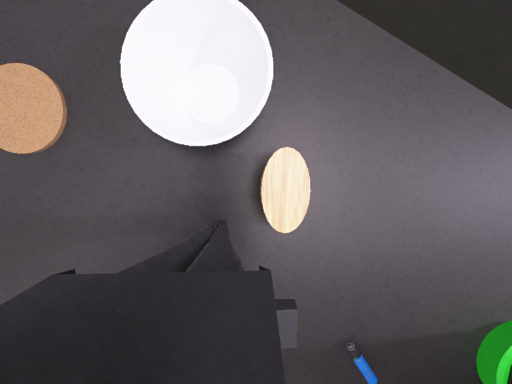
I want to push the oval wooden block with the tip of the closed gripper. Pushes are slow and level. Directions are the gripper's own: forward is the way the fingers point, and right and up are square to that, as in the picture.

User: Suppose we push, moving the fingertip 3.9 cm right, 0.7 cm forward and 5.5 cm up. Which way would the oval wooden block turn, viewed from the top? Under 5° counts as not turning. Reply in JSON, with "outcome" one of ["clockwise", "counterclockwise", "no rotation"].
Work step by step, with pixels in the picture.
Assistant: The push goes from (222, 228) to (267, 161).
In the picture, it goes mostly up.
The center of mass is at (282, 189).
The push's line passes left of the center of mass.
Pushing up, left of the center of mass, turns it clockwise.
Answer: {"outcome": "clockwise"}
